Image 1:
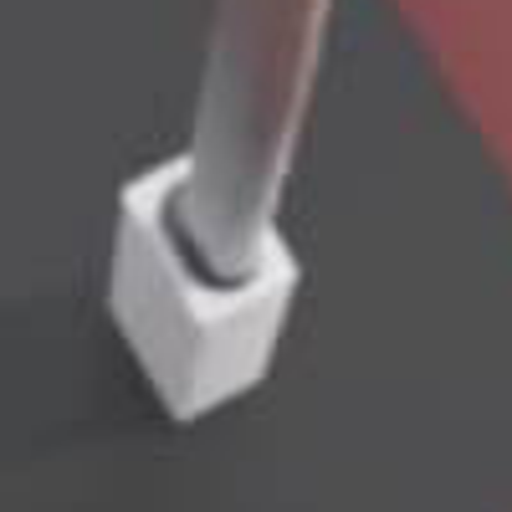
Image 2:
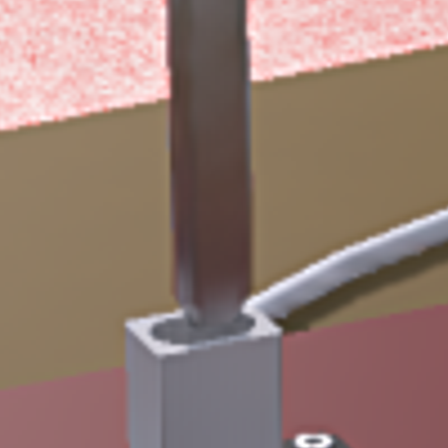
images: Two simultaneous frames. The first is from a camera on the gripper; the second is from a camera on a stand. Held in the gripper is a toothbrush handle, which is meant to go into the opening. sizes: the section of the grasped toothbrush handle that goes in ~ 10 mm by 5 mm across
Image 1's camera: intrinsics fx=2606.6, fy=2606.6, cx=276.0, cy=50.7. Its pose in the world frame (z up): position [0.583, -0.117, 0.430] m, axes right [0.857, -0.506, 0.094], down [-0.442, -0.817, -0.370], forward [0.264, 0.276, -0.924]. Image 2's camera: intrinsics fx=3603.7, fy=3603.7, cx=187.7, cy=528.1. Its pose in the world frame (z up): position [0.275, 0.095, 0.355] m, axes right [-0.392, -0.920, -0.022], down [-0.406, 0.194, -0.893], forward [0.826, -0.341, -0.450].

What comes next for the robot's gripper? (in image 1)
It's lined up and straight, so slide it straight in.
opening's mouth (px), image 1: (209, 233)
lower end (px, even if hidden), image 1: (216, 244)
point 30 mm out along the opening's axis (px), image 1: (233, 129)
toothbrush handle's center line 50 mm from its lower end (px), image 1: (261, 57)
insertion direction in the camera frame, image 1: [-0.09, 0.37, 0.92]
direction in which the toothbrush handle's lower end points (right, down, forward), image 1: [-0.09, 0.37, 0.92]
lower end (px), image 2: (214, 321)
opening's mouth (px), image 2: (202, 327)
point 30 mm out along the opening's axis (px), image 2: (197, 87)
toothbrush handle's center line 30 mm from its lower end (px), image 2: (208, 82)
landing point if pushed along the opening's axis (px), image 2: (214, 325)
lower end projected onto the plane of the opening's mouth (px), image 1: (216, 245)
